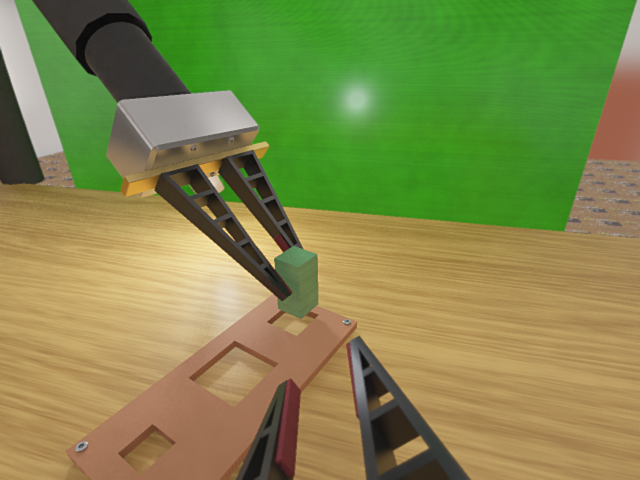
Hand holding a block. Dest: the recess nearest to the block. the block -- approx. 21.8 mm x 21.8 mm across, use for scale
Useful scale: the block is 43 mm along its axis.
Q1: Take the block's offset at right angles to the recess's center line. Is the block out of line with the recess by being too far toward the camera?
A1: No

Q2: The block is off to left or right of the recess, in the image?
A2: Right

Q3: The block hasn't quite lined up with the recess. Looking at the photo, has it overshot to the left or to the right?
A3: It has overshot to the right.

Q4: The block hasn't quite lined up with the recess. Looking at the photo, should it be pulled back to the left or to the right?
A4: It should be pulled back to the left.
